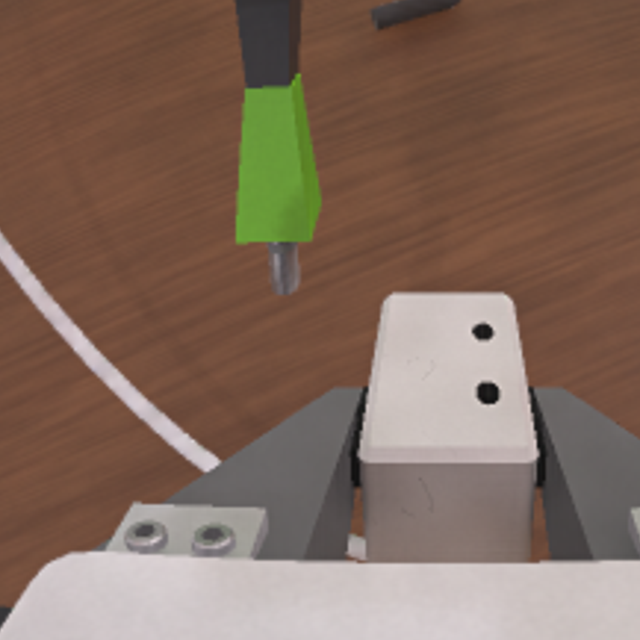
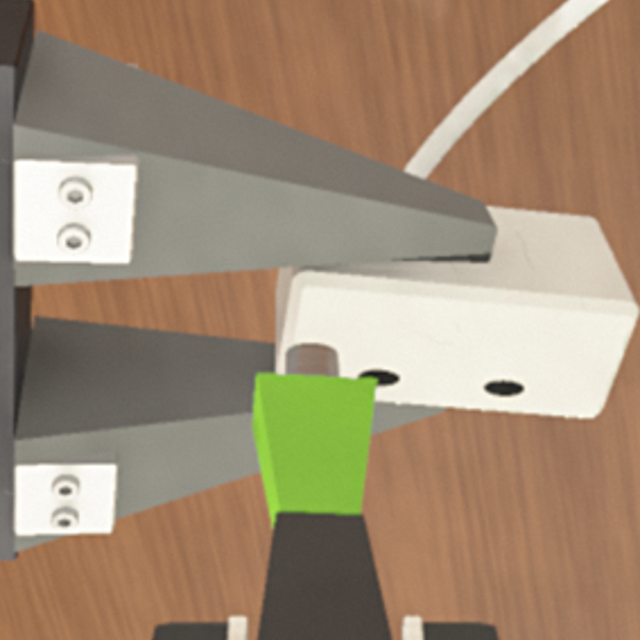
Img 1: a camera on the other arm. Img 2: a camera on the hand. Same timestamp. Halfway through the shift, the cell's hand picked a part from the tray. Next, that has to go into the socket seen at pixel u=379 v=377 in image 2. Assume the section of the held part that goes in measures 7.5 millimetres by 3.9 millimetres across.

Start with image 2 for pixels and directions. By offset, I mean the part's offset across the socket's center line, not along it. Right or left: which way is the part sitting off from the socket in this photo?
left
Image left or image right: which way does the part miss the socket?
Image left
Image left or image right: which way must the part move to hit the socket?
Image right
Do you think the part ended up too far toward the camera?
Yes
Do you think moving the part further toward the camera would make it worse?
Yes
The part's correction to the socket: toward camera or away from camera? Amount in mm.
Away from camera, 32 mm.
